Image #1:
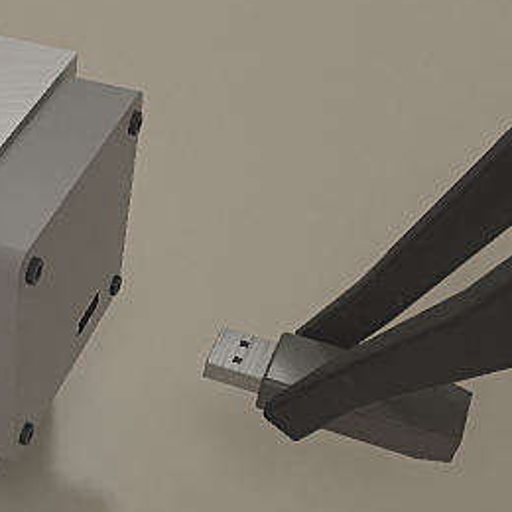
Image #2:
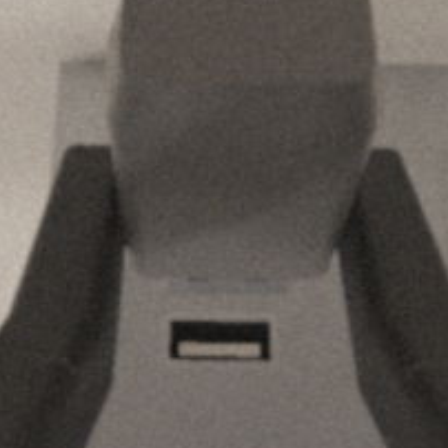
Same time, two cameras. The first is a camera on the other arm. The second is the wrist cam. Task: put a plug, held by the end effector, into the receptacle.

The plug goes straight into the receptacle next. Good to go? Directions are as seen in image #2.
Yes. It's lined up and straight, so push it straight in.
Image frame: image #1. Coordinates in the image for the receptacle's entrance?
(88, 314)
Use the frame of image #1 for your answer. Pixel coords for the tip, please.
(212, 351)
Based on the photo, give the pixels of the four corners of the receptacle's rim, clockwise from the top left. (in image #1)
(99, 289), (97, 305), (77, 338), (78, 323)
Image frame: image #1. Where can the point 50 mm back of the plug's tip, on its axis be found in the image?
(460, 427)
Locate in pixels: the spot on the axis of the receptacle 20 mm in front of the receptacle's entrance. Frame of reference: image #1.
(175, 340)
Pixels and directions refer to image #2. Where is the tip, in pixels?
(226, 272)
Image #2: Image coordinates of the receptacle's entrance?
(219, 340)
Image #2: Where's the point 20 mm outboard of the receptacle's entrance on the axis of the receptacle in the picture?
(223, 295)
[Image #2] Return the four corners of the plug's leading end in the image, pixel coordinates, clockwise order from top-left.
(165, 249), (286, 250), (287, 296), (164, 294)
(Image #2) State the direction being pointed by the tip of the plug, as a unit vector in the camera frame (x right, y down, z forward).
[0.01, 0.54, 0.84]
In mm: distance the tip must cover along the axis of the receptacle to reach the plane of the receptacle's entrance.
28.2 mm
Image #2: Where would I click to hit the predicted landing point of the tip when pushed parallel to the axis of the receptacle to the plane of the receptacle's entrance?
(220, 340)
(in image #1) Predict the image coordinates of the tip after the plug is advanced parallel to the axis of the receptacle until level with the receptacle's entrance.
(88, 313)
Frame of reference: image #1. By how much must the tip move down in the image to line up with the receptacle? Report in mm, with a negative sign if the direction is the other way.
0.0
